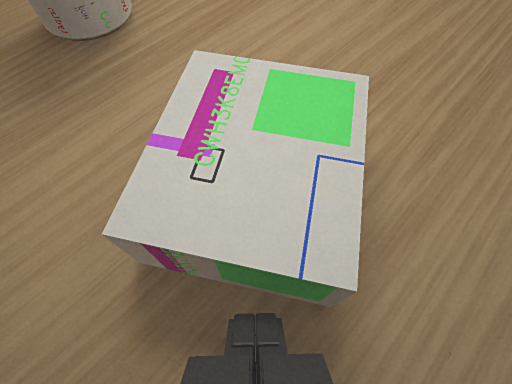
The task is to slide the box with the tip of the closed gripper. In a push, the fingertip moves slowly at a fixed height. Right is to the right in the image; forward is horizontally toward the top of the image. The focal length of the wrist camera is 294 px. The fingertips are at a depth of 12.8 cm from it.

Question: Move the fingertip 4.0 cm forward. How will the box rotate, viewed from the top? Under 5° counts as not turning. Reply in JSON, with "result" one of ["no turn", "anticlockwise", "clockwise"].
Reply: {"result": "no turn"}

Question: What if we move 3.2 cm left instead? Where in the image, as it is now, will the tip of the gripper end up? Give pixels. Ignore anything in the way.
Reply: [182, 335]

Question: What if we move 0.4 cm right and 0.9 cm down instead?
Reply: [263, 336]

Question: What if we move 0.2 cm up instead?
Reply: [255, 335]

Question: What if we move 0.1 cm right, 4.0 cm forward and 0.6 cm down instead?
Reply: [257, 249]
